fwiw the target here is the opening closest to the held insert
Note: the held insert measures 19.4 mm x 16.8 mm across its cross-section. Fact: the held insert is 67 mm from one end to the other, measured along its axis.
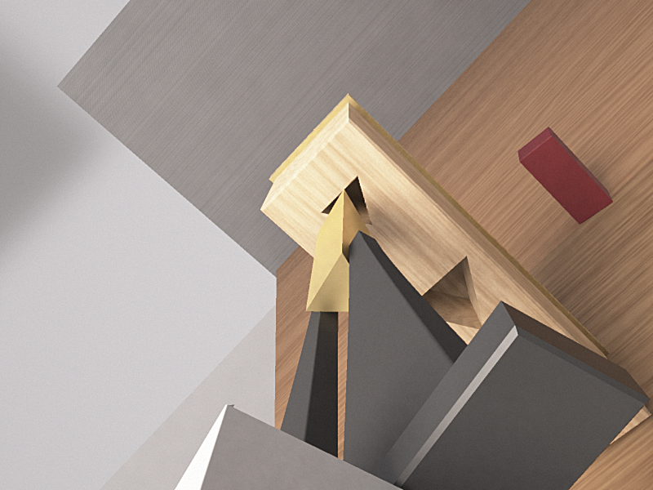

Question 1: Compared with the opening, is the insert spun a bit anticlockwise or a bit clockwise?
anticlockwise
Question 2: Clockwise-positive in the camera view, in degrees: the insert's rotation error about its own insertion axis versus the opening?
-14.1°
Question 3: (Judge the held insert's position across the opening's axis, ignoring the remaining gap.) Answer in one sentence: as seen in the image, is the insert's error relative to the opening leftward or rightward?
Its error is leftward.
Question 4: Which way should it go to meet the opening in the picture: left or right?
Right
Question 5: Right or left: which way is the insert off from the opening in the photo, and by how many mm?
Left, 2 mm
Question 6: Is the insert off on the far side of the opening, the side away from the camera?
Yes
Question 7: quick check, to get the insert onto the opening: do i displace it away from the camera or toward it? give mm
toward the camera, 3 mm
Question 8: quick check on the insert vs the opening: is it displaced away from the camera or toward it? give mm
away from the camera, 3 mm
